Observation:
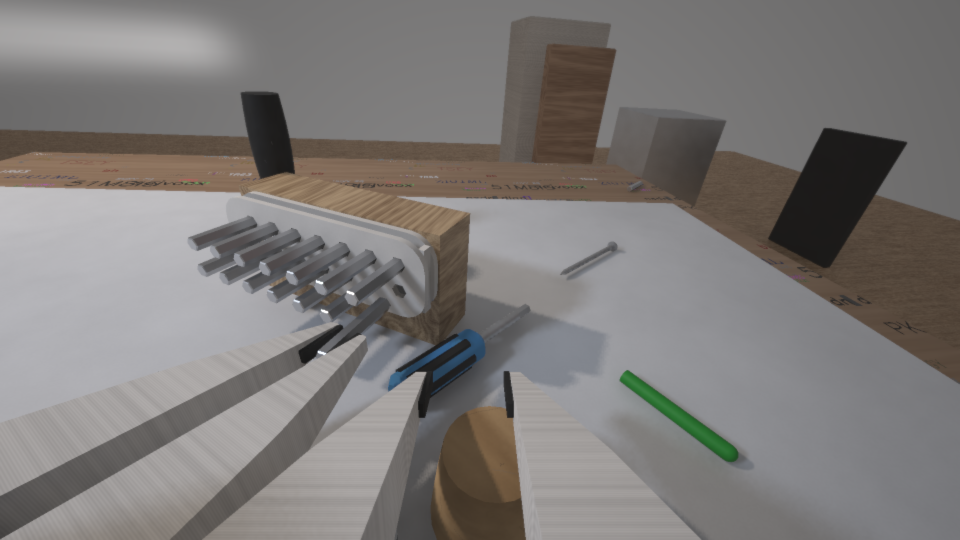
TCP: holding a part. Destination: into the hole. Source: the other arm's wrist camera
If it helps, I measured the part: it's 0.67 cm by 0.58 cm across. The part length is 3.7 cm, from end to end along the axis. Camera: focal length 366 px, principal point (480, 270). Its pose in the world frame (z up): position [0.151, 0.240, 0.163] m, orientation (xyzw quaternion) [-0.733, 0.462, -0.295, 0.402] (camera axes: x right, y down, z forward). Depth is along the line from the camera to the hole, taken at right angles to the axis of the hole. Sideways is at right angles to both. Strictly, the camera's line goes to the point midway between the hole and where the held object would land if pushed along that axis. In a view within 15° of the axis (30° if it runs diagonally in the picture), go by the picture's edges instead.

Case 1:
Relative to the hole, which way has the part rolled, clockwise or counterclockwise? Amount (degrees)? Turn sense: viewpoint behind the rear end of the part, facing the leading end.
4 deg counterclockwise

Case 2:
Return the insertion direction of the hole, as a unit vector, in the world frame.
[1.00, 0.00, 0.00]

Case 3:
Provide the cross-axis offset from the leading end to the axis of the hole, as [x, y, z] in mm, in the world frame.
[0.0, 0.0, -0.1]

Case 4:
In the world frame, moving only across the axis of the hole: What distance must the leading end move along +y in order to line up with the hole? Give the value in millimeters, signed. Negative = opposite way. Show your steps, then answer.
Move down in the image ≈ 0.0 mm, along [0.00, -0.75, -0.67]
Move farther from the camera ≈ 0.0 mm, along [0.00, 0.67, -0.75]
y: 0.0 × -0.75 + 0.0 × 0.67 = 0.0 mm
=> 0.0

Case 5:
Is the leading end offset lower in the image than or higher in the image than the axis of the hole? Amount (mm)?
0.0 mm

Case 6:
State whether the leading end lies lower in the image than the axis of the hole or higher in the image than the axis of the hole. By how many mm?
0.0 mm

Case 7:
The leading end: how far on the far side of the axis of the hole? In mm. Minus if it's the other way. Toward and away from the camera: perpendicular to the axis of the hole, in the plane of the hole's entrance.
0.0

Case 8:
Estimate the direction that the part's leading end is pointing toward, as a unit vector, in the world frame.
[1.00, 0.06, -0.02]
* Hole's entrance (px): (399, 291)
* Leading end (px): (384, 303)
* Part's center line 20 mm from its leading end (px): (354, 330)
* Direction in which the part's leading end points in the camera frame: [0.35, -0.44, 0.83]
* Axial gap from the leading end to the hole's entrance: 10.7 mm
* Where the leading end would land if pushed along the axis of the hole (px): (399, 291)
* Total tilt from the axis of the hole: 3 deg
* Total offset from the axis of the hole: 0.1 mm
